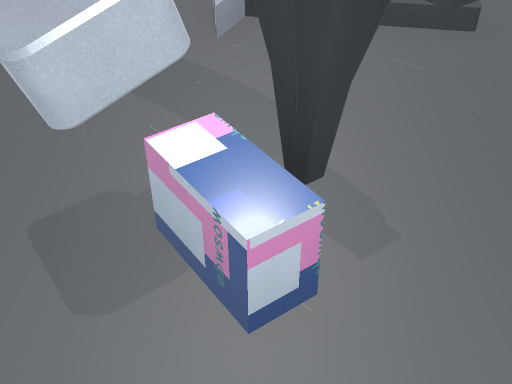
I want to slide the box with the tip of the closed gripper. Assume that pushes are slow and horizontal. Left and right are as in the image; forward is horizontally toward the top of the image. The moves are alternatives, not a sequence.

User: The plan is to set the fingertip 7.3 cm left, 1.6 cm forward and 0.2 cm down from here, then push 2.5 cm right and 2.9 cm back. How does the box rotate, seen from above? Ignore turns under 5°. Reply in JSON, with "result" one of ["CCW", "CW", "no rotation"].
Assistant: {"result": "no rotation"}

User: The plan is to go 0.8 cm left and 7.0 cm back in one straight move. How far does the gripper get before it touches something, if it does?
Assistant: About 3.2 cm

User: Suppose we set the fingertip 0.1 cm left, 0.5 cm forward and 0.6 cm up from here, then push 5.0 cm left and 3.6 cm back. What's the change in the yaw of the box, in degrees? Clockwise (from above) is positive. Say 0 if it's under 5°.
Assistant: -50

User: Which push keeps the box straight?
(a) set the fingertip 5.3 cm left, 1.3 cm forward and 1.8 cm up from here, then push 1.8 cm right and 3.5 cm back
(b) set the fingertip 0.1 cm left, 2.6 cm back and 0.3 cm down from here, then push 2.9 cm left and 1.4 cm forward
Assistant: (a)

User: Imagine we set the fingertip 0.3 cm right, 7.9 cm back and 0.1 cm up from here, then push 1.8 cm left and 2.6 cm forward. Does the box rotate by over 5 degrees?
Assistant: No.

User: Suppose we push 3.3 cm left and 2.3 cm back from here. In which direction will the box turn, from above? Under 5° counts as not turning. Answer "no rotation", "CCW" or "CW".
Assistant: CCW

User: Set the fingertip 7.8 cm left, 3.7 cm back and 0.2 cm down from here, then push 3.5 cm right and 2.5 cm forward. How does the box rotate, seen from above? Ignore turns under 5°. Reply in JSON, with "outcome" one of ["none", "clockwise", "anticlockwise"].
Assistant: {"outcome": "clockwise"}

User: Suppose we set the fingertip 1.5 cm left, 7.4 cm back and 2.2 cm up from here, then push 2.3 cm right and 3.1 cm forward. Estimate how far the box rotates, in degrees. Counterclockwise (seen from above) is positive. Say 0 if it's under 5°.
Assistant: 15

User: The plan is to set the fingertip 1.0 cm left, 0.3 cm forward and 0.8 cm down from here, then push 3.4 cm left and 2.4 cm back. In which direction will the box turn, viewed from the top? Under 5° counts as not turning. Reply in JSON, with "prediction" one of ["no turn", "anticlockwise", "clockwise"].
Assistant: {"prediction": "anticlockwise"}

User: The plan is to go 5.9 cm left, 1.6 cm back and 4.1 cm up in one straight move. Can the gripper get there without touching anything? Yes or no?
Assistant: No

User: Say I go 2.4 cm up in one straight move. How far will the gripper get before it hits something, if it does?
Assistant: All the way
